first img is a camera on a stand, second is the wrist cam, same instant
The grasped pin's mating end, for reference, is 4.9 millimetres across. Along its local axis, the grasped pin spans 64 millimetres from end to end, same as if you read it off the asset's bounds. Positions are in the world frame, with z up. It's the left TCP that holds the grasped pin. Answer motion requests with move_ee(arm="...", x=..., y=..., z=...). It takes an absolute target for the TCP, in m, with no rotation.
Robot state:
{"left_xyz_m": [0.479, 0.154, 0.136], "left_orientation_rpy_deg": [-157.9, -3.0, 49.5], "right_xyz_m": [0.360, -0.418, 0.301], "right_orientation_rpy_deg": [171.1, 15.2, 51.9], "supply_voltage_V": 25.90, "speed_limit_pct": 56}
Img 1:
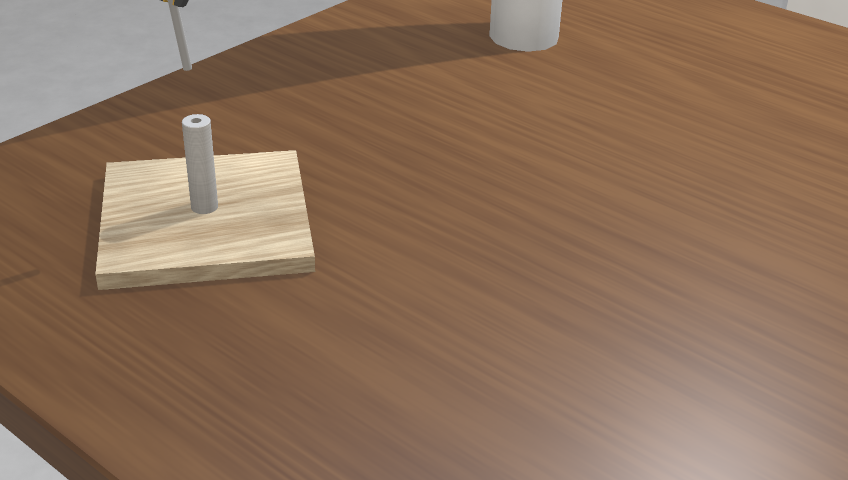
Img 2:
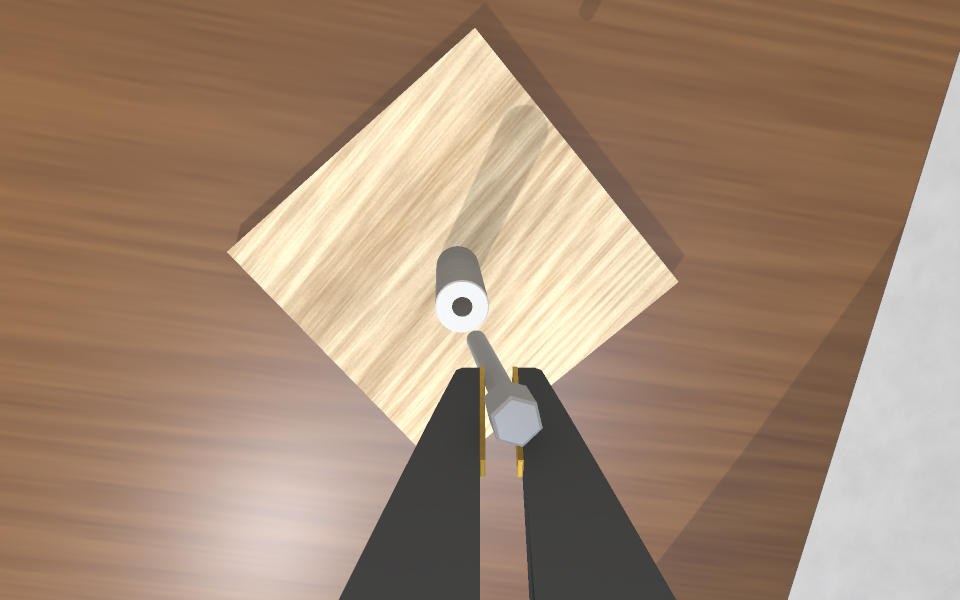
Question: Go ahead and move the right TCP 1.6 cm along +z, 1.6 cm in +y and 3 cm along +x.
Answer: move_ee(arm="right", x=0.390, y=-0.402, z=0.317)

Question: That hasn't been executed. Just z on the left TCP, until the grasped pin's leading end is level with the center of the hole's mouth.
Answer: move_ee(arm="left", x=0.479, y=0.154, z=0.105)
